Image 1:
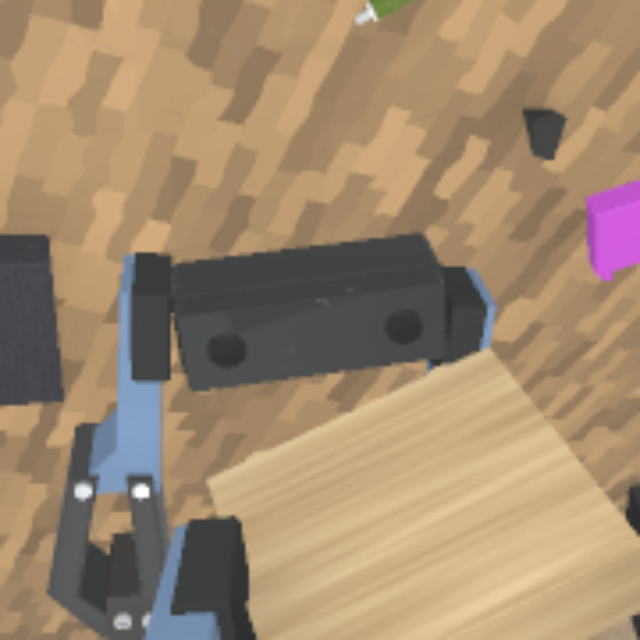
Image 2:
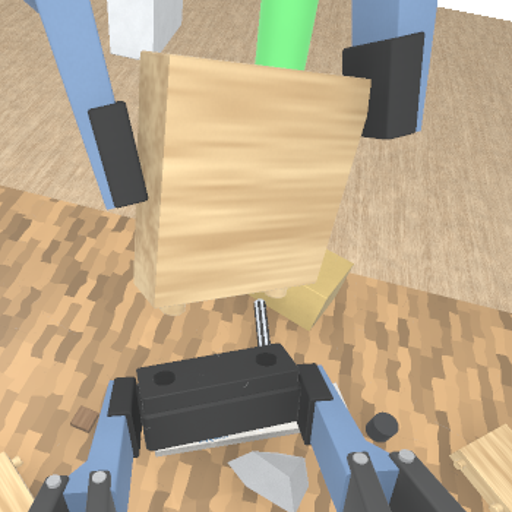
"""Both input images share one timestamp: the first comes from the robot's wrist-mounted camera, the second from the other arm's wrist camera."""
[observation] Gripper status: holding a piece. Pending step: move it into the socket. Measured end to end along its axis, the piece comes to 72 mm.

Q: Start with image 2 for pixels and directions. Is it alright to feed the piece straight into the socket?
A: Not yet. Swing the piece's rear end 10° left, pivoting on its leading end. Turn it 15° clockwise, as seen from its rear end. Shift the piece 4.7 mm left and 2.8 mm away from the camera. Then slide it straight in.

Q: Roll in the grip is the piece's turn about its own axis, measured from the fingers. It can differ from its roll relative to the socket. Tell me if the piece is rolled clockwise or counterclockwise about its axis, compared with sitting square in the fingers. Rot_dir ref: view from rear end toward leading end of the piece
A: Counterclockwise
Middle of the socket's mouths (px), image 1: (316, 338)
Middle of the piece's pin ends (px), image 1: (351, 422)
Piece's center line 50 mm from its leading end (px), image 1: (431, 573)
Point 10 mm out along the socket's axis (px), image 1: (321, 358)
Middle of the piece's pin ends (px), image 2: (226, 301)
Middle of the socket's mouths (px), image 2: (216, 368)
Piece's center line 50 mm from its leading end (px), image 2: (251, 154)
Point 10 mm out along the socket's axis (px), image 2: (215, 348)
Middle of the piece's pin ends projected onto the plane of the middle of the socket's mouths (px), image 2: (227, 372)
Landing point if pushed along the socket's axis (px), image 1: (333, 350)
